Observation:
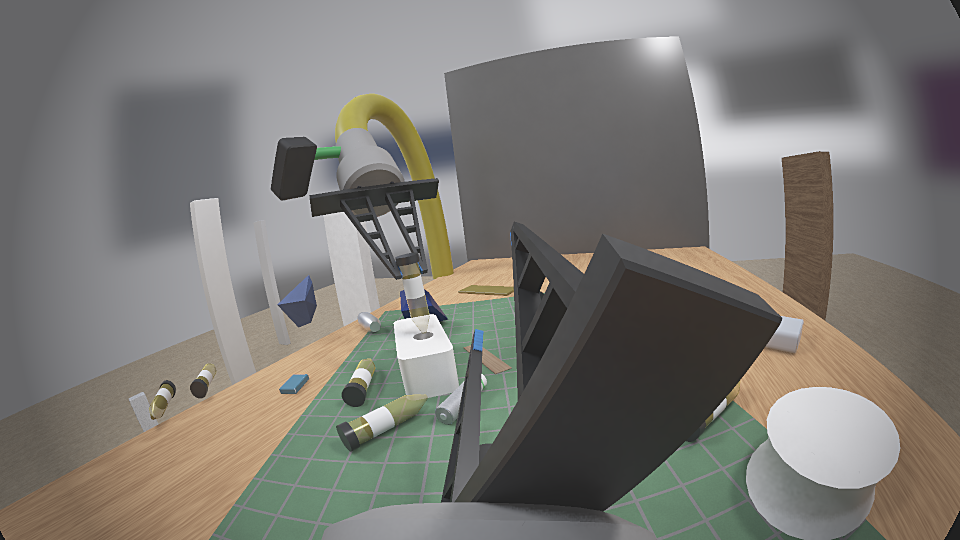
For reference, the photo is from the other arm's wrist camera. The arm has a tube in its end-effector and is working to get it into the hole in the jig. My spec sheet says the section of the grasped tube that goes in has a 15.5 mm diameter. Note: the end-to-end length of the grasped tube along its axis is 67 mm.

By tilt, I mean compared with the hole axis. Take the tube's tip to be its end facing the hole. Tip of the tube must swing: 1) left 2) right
1
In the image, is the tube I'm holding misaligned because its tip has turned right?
Yes
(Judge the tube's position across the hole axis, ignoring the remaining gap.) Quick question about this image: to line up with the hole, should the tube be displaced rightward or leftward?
It should be displaced leftward.
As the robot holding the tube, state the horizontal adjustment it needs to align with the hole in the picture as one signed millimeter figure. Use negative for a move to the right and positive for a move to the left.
+1.3 mm
